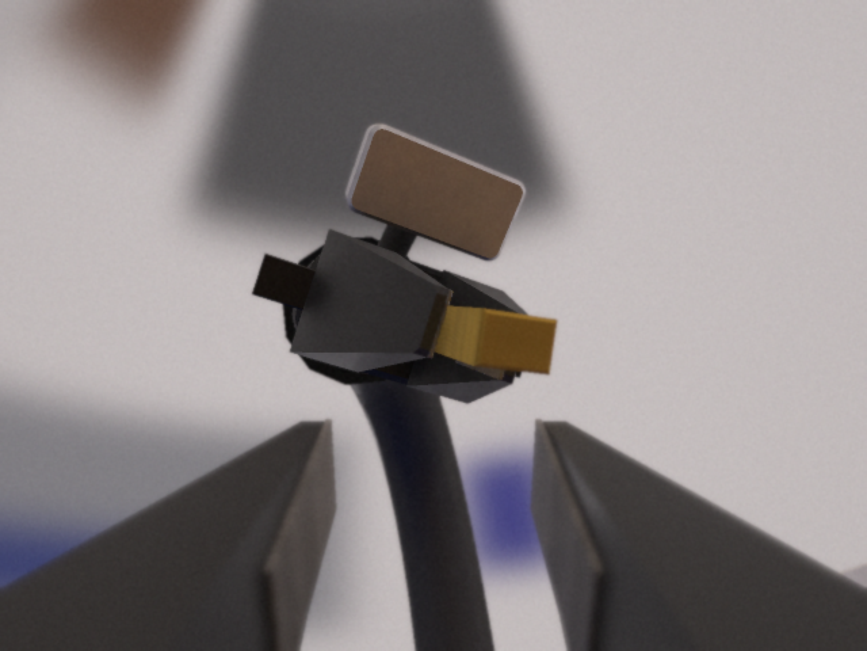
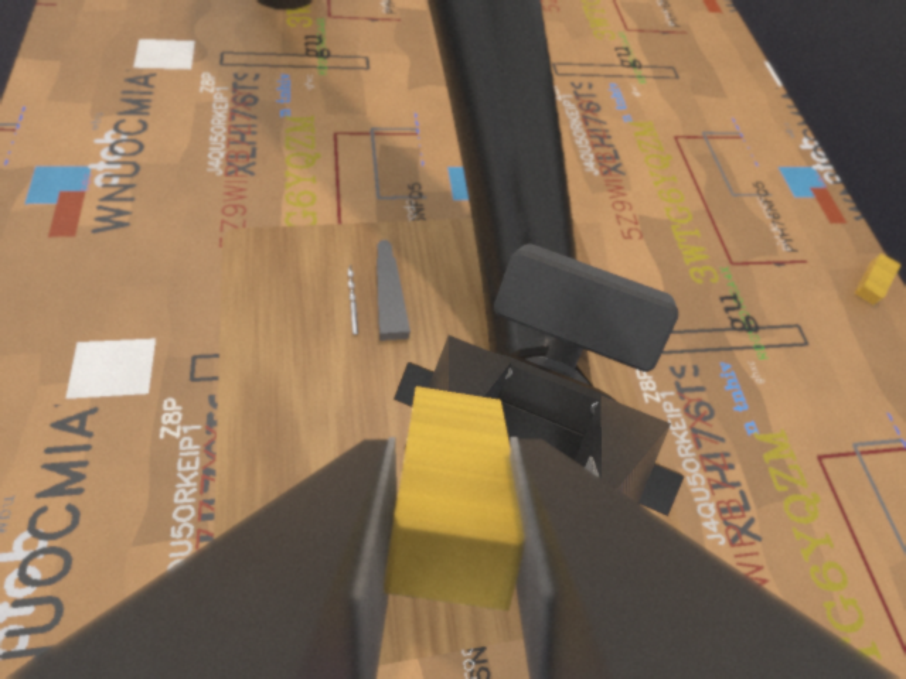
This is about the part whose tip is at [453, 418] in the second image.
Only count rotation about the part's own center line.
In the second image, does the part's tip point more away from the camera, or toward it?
away
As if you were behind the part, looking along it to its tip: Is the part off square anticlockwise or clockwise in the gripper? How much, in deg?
clockwise, 10 deg
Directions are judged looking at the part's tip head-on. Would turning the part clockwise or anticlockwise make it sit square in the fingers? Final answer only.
clockwise
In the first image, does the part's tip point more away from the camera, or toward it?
toward
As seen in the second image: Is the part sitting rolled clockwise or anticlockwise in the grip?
clockwise
